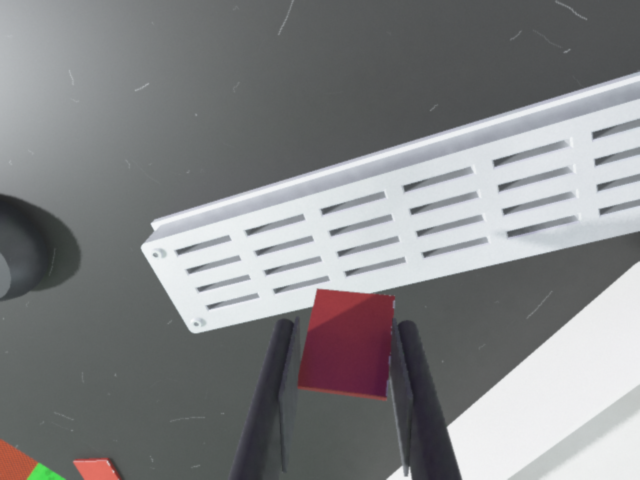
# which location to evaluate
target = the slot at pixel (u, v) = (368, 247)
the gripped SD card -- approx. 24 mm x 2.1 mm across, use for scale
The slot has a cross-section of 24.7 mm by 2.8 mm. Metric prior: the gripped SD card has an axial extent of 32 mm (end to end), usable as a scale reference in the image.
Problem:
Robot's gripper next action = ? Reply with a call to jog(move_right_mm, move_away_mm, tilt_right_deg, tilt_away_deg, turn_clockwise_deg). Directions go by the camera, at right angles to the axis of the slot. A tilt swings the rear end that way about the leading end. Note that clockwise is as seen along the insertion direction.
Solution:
jog(3.7, 6.4, 5, -20, -18)

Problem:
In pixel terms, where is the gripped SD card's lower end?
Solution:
(355, 293)

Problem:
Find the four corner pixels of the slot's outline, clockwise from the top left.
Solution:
(336, 252), (398, 236), (400, 242), (338, 258)

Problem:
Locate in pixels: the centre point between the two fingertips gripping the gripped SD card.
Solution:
(345, 349)

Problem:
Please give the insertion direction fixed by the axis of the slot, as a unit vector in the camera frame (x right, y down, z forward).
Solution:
[0.10, -0.48, 0.87]

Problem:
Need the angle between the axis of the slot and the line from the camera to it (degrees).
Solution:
30

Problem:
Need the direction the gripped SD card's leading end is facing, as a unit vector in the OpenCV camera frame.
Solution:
[0.17, -0.74, 0.65]

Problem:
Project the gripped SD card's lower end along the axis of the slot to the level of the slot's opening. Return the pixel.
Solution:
(358, 232)
